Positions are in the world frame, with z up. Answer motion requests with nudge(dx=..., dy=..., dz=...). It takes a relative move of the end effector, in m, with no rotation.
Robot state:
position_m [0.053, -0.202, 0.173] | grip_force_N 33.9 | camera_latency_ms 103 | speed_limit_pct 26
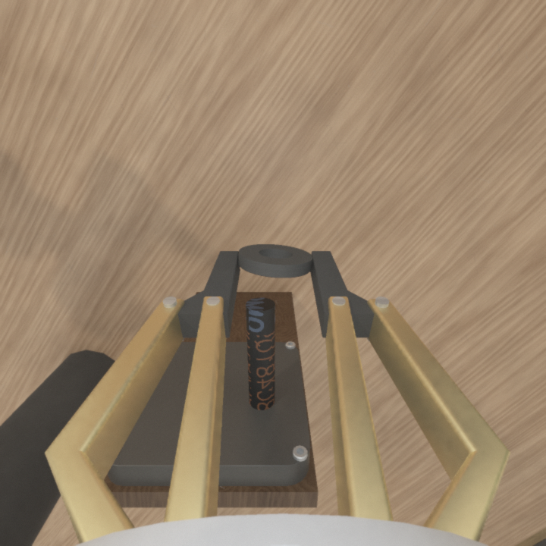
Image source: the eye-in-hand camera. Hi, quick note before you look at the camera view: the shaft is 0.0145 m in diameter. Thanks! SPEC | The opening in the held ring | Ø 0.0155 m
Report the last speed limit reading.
26%
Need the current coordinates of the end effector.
[0.053, -0.202, 0.173]
